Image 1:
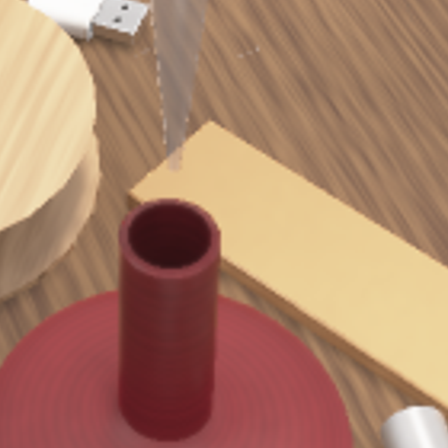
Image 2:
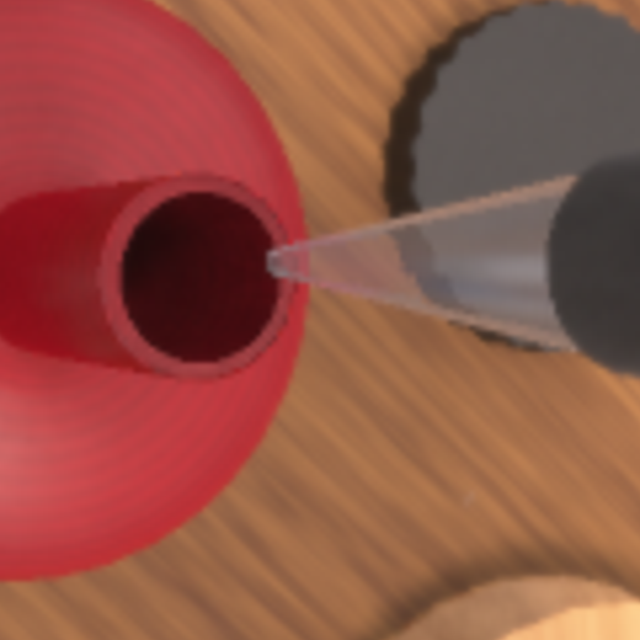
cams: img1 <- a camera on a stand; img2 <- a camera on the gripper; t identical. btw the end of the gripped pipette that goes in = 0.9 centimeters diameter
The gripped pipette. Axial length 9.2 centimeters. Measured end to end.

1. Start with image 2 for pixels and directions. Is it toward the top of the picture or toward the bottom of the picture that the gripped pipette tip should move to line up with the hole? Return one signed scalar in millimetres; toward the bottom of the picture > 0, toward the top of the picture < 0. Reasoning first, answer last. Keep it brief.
Tip at (279,261), hole at (201,277)
Gap along the axis ≈ 17.2 mm
Pushed straight in, it lands at (189,261)
Its miss has a component of 15.6 px toward the top of the picture
Scale that way ≈ 13.58 px/mm
Offset = 15.6 / 13.58 = 1.1 mm
=> 1.1
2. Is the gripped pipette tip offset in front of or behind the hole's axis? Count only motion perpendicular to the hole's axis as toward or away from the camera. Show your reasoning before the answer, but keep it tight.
Image 2: tip at (279,261), hole at (201,277)
Image 1: tip at (174,167), hole at (169,235)
Let g be the gap along the axis, d the offset away from image 2's camera, and s the offset downward in image 2
s ≈ -1.1 mm
In image 2 it looks 5.0 mm out along the axis: 0.34 g + 0.94 d + 0.01 s = 5.0
In image 1 it looks 9.8 mm out along the axis: 0.64 g + 0.31 d + 0.71 s = 9.8
Solving: g = 16.9 mm, d = -0.8 mm
=> In front
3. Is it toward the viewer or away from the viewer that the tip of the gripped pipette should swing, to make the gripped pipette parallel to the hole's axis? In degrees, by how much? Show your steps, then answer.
Tip at (279,261)
30 mm back along its center line: (508,262)
If it were straight, that would be at (508,262)
The difference has a component of 0.0 px away from the viewer
At about 17.28 px/mm, that's 0.0 / 17.28 = 0.0 mm
Its rear end leans asin(0.0 / 30) = 0° that way
=> 0 degrees
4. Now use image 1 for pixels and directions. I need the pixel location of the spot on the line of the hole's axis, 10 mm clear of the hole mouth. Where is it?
(170,192)
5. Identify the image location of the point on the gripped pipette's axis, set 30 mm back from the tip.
(178,19)
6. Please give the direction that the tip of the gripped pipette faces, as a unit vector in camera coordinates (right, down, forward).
[0.06, 0.77, 0.63]
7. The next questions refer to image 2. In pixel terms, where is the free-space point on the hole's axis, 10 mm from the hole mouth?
(251,278)
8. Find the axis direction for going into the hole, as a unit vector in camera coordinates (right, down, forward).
[-0.42, -0.04, 0.90]
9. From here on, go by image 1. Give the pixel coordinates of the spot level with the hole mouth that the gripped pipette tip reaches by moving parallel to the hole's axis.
(172,243)
